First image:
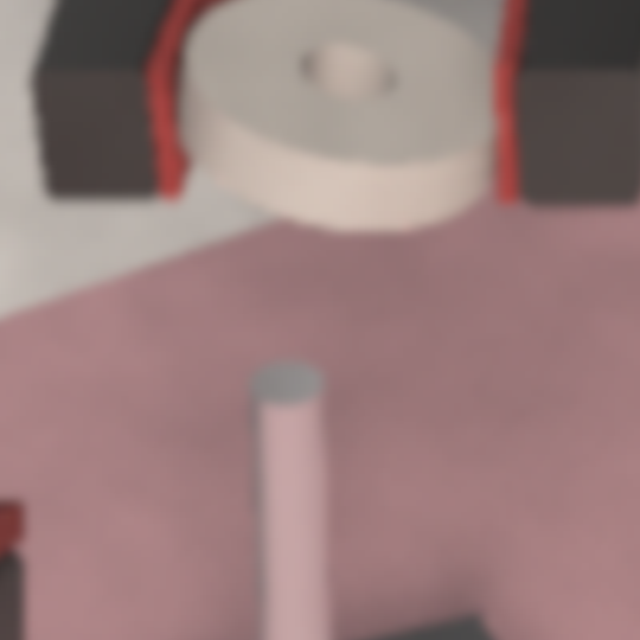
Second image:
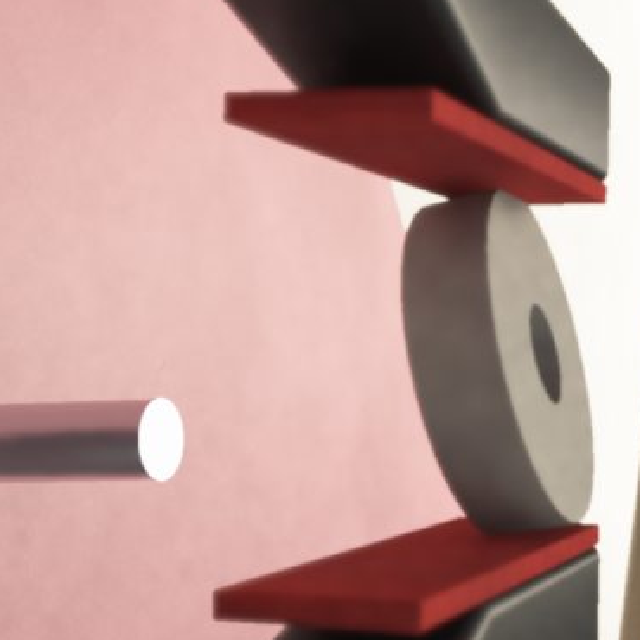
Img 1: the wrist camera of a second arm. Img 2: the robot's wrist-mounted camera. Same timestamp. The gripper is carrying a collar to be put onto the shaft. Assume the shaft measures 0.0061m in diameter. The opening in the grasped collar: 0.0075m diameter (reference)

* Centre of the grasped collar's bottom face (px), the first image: (335, 138)
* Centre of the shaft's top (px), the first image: (286, 383)
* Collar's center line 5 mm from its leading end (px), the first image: (345, 84)
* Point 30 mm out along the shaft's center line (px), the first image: (277, 67)
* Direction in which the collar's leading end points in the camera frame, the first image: [-0.13, 0.82, 0.55]
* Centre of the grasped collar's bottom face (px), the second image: (465, 371)
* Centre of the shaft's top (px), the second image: (161, 439)
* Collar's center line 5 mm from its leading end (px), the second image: (531, 357)
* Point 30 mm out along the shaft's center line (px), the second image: (548, 429)
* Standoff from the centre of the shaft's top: 23.9 mm
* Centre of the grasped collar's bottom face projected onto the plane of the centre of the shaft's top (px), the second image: (161, 381)
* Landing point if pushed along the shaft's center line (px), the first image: (339, 387)

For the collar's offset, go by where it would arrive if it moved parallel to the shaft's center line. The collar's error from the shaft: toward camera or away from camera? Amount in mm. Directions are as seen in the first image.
Toward camera, 0.7 mm.

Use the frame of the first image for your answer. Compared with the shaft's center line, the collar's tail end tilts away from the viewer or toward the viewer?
Toward

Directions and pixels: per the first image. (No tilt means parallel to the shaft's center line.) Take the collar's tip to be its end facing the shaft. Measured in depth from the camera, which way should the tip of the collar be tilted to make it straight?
Toward the camera

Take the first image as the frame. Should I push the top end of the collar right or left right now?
Left

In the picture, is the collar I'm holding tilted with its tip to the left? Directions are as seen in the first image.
Yes
